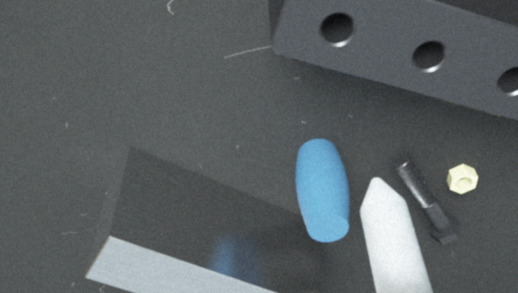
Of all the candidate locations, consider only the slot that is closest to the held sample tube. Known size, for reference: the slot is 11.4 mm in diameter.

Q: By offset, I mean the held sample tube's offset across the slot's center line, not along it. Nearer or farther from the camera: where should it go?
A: nearer
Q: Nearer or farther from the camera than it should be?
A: farther
